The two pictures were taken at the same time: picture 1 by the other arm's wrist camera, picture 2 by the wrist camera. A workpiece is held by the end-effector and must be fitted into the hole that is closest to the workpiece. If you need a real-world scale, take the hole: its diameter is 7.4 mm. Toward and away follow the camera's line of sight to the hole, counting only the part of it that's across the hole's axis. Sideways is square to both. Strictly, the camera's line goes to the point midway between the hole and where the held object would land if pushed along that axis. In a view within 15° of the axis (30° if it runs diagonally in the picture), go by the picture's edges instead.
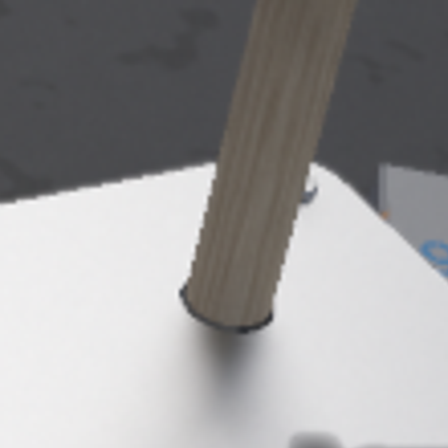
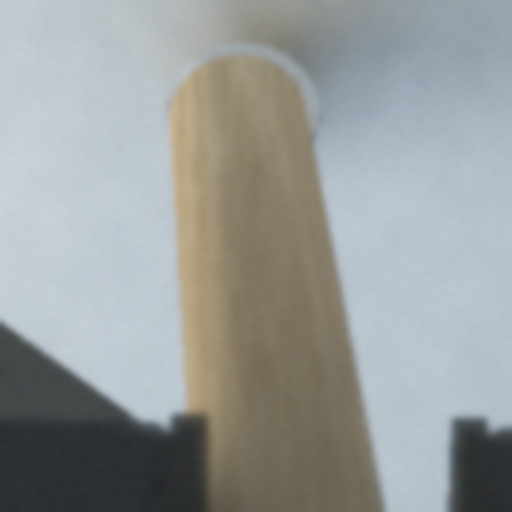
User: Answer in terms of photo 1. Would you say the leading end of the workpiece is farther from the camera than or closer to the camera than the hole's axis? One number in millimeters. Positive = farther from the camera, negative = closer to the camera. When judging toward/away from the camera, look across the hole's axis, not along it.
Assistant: 0
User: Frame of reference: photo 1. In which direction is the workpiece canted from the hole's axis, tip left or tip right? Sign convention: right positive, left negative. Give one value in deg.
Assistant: 1
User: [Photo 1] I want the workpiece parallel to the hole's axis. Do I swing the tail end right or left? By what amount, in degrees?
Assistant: right, 1 degree
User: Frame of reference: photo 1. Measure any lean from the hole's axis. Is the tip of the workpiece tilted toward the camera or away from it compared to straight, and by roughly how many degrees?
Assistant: Away from the camera, 5°
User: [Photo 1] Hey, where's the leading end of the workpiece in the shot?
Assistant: (229, 296)
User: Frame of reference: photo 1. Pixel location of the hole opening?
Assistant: (227, 303)
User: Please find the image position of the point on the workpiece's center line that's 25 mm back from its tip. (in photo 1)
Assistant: (296, 40)
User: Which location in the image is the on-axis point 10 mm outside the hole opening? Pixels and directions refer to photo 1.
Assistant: (256, 198)
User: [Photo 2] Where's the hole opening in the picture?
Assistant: (243, 114)
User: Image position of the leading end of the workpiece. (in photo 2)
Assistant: (238, 119)
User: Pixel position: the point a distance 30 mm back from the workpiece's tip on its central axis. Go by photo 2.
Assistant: (278, 436)
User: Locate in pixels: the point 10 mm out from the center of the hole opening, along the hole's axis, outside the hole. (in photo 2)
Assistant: (234, 202)
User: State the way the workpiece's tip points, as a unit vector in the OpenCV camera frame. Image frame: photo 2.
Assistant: [-0.09, -0.41, 0.91]
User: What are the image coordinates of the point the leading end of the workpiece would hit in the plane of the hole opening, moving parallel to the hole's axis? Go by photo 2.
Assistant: (238, 115)
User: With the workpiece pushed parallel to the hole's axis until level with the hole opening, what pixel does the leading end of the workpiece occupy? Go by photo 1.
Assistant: (227, 301)
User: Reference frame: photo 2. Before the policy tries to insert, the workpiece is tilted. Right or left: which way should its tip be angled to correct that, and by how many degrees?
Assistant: Right, 5 degrees
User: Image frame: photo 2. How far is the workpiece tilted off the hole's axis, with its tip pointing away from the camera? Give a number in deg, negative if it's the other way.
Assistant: 1
